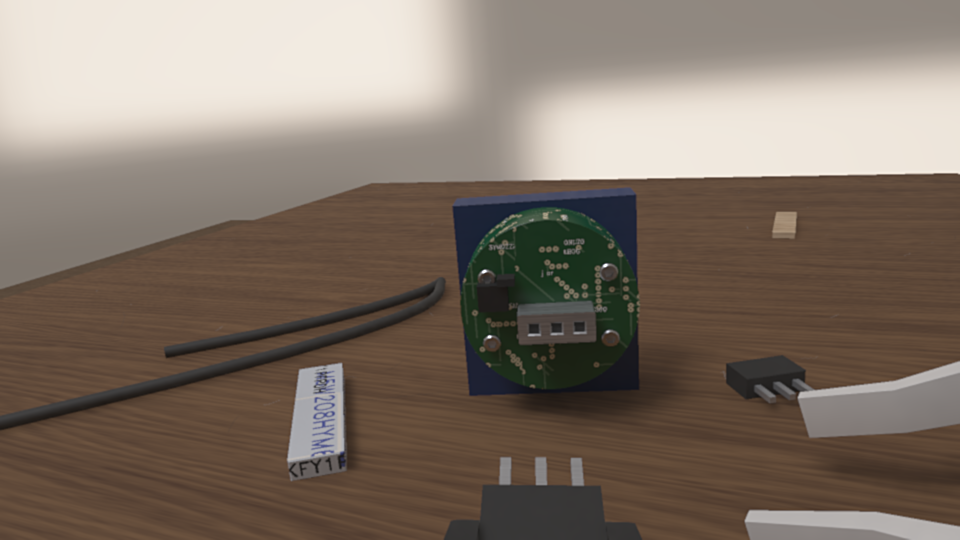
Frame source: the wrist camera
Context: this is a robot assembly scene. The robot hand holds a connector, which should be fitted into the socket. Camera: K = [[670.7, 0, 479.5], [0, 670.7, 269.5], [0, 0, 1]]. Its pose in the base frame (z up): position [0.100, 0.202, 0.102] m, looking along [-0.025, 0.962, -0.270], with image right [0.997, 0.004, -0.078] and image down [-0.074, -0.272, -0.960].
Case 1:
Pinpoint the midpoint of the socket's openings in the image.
(556, 328)

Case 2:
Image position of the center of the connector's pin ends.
(540, 461)

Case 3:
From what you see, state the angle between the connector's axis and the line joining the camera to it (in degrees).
46.5°

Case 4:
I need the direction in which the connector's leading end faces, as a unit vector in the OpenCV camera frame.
[0.06, -0.51, 0.86]

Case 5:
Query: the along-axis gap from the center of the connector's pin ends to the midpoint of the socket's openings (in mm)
85 mm

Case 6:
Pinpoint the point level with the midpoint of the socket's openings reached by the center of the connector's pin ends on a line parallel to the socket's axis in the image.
(538, 328)

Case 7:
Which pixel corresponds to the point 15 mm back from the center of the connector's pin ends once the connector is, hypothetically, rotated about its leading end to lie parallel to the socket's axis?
(541, 500)

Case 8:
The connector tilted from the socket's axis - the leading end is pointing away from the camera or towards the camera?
towards

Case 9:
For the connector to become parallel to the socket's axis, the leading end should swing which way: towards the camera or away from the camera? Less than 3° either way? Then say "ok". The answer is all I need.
away

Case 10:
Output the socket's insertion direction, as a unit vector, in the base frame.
[0.07, 1.00, 0.00]

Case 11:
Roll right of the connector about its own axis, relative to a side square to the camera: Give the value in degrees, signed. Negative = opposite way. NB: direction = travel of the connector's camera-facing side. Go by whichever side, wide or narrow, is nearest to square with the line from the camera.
0.0

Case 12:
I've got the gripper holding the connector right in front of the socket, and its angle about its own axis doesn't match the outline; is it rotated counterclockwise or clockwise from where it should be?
It's rotated 2.2° clockwise from where it should be.

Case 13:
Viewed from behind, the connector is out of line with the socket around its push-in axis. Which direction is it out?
Clockwise

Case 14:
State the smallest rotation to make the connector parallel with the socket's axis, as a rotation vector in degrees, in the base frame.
[-15, 1, 1]

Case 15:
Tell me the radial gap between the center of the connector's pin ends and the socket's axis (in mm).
6 mm
